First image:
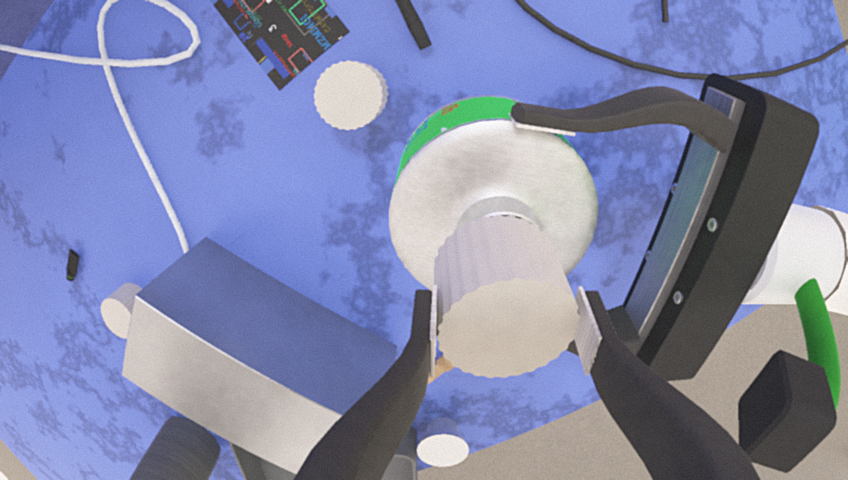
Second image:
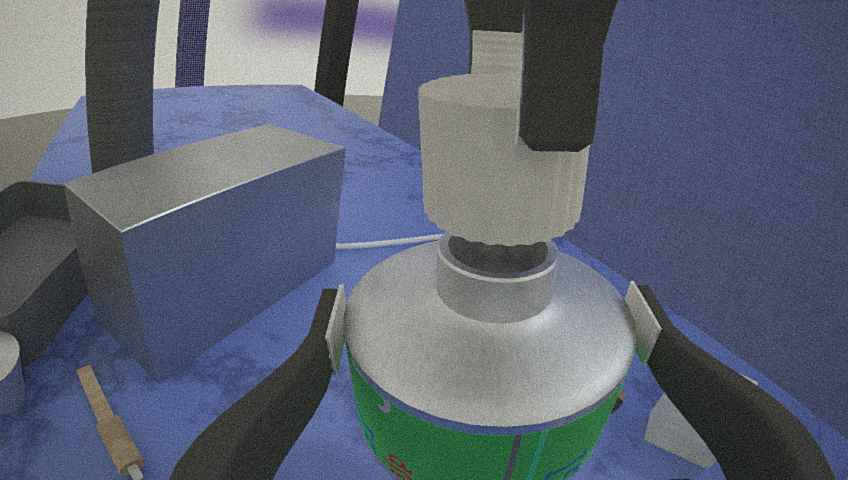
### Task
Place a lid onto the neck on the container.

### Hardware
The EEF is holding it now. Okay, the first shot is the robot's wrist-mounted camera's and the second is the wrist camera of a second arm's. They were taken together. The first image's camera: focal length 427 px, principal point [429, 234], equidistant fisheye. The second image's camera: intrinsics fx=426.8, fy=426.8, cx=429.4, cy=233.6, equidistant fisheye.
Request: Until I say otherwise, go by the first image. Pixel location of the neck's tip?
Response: [501, 252]
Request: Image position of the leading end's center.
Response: [494, 267]
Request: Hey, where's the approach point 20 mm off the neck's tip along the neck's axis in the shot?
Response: [509, 292]
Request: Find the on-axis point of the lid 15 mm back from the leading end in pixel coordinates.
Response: [502, 301]
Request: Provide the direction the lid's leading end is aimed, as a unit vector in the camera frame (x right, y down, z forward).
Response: [-0.02, -0.56, 0.83]
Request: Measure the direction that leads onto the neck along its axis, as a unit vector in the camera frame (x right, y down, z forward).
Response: [0.03, -0.52, 0.86]
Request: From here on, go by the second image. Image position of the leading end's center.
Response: [502, 203]
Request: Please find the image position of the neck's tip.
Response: [498, 245]
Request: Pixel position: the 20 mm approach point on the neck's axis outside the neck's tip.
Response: [505, 163]
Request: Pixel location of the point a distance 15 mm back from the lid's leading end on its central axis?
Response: [505, 141]
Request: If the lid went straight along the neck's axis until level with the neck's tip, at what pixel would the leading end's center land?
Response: [499, 239]
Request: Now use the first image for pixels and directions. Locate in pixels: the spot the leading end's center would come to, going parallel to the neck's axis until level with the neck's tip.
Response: [491, 249]
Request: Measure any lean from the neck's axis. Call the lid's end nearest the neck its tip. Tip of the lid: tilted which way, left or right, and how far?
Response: 2° to the left
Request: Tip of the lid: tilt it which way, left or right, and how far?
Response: 2° to the right
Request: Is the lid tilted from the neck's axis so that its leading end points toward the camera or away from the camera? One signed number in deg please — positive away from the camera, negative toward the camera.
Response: -3
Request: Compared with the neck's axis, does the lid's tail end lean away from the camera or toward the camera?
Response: away
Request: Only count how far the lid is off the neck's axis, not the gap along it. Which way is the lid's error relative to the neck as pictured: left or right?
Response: Left
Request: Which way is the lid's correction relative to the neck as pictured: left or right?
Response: Right
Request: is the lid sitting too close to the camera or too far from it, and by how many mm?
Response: too close to the camera, 2 mm
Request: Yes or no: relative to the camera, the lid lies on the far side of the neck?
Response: No
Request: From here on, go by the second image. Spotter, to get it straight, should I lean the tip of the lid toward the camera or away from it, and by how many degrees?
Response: Toward the camera, 4°
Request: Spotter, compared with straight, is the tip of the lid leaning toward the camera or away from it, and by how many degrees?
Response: Away from the camera, 4°
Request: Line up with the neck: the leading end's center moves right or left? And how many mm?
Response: 0 mm
